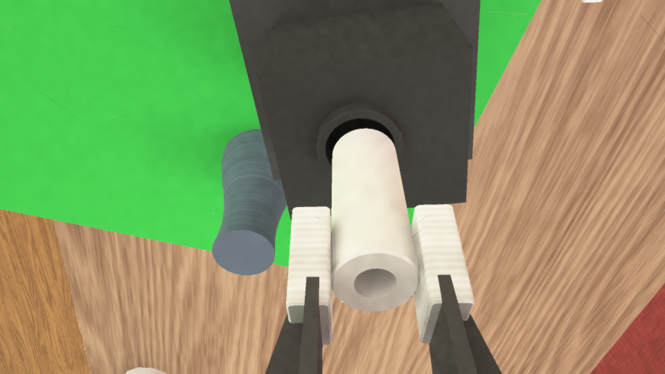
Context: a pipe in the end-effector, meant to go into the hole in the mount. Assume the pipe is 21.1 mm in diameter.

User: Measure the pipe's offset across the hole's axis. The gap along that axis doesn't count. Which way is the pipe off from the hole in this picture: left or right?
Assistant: right
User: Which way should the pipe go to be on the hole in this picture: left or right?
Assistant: left
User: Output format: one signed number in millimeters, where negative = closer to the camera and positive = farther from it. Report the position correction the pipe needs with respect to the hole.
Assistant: -2
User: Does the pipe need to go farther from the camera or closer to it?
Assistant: Closer to the camera, by 2 mm.
